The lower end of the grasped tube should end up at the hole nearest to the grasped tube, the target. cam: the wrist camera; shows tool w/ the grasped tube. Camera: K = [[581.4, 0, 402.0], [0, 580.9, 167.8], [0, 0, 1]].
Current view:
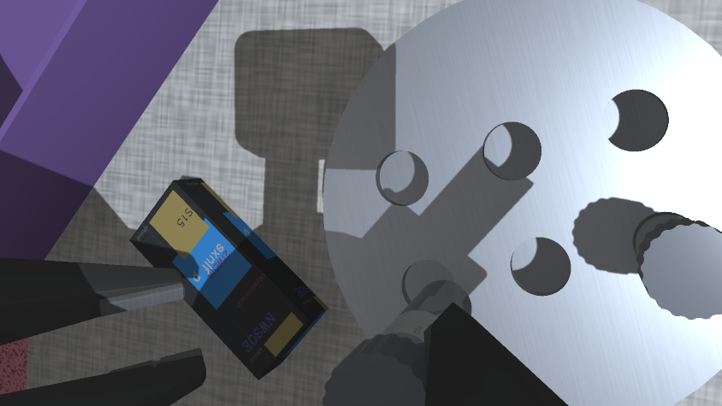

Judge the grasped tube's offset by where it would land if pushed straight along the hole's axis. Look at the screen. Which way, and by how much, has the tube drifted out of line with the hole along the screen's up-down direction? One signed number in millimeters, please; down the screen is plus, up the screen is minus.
+3.2 mm
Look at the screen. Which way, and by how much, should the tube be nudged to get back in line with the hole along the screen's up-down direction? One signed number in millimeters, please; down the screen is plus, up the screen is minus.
-3.2 mm
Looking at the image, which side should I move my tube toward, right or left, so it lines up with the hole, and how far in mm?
Left, 6.0 mm
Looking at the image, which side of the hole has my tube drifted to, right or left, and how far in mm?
Right, 6.0 mm
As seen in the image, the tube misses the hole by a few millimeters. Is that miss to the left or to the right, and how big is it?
To the right, 6.0 mm
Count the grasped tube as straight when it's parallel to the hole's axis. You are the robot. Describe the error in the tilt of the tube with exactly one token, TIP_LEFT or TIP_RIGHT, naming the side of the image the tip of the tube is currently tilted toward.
TIP_LEFT
